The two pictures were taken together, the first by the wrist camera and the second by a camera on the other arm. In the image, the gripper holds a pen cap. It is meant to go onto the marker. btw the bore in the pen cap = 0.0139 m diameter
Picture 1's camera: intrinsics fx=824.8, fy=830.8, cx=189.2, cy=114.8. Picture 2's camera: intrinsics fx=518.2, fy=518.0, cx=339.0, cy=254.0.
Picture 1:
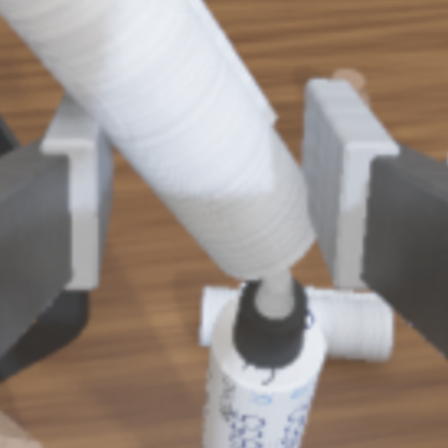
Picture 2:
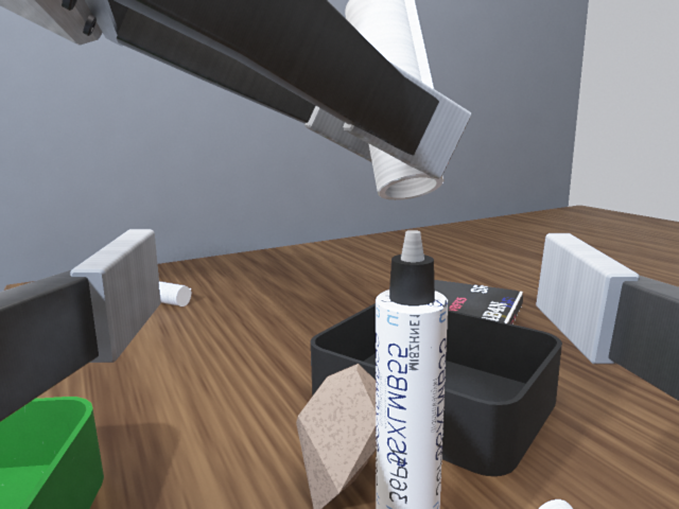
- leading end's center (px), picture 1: x=265, y=227
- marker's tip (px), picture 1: x=279, y=274
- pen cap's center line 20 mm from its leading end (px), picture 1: x=201, y=142
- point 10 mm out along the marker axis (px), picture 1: x=286, y=236
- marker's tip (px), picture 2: x=413, y=231
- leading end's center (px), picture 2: x=410, y=188
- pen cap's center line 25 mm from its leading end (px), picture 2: x=394, y=105
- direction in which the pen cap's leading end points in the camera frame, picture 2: [0.15, 0.96, -0.24]
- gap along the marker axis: 11.3 mm
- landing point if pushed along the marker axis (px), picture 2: x=410, y=229
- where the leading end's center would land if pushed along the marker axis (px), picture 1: x=258, y=271
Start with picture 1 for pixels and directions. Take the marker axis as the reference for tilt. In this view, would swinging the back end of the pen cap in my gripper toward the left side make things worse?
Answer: Yes
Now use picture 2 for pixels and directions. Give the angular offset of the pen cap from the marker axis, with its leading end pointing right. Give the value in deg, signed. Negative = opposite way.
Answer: 12
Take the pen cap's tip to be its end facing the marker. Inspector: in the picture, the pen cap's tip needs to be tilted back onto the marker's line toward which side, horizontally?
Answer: Left
